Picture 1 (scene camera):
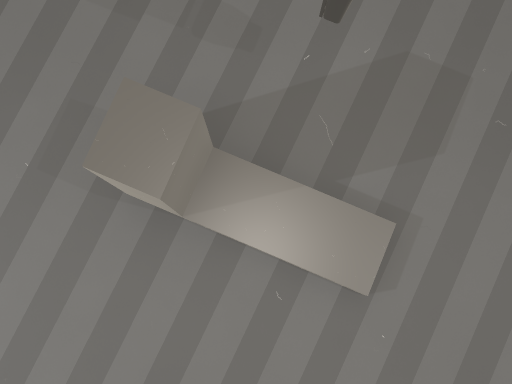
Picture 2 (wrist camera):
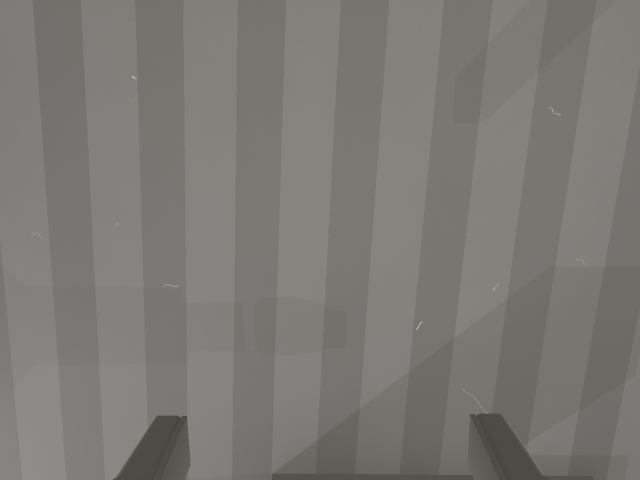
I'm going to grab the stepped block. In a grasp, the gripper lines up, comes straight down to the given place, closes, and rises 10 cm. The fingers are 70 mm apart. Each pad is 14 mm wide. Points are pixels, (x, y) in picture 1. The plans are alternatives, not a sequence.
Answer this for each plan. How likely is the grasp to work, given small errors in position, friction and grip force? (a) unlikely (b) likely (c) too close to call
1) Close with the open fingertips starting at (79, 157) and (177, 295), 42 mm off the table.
a
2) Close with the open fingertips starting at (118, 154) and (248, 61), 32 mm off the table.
a
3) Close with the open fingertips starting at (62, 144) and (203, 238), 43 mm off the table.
b
